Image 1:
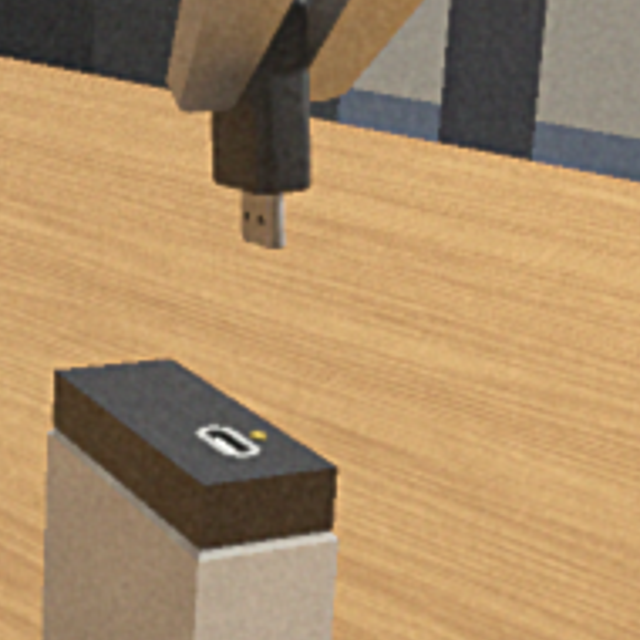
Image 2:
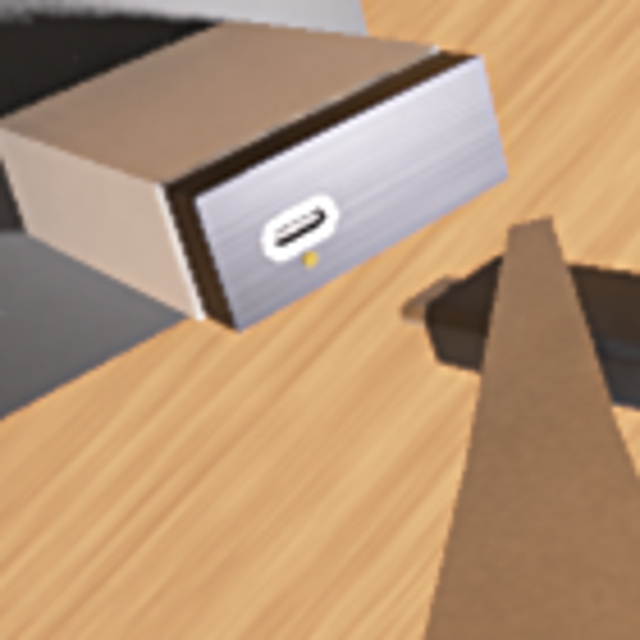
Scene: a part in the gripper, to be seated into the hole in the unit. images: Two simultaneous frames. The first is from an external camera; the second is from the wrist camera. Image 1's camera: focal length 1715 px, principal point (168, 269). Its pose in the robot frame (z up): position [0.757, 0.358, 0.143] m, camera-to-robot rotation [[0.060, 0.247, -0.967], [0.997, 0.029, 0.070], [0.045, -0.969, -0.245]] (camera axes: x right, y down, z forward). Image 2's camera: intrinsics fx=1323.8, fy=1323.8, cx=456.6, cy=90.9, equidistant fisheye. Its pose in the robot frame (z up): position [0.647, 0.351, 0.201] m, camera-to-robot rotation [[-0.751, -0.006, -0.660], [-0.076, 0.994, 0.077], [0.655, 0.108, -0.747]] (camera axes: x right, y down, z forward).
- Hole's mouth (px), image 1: (227, 441)
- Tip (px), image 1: (263, 244)
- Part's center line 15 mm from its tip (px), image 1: (259, 120)
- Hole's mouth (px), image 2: (300, 227)
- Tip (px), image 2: (425, 298)
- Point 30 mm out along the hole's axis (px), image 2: (461, 280)
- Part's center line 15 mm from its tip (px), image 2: (528, 318)
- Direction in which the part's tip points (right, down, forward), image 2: [-0.70, -0.02, 0.72]
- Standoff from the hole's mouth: 26 mm
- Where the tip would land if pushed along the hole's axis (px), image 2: (291, 251)
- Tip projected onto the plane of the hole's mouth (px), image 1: (251, 444)
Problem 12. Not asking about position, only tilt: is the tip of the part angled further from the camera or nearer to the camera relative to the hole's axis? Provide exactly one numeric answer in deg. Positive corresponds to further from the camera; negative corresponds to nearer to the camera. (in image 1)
-2
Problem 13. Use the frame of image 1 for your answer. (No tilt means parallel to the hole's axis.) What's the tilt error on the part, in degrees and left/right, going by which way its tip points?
5° right
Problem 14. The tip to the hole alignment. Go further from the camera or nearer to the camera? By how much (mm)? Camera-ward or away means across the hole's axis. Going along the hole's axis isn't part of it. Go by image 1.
1 mm further
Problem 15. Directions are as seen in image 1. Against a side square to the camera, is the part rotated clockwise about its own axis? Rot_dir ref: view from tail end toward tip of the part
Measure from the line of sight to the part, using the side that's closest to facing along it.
No
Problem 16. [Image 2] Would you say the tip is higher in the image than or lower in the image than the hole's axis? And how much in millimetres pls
3 mm lower
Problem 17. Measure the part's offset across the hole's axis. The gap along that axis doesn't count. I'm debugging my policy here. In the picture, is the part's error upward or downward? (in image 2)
Downward
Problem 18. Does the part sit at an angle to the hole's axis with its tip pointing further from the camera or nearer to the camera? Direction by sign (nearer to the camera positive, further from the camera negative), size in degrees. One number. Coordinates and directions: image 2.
1
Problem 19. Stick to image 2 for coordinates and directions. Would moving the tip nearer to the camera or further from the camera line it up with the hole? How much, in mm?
0 mm
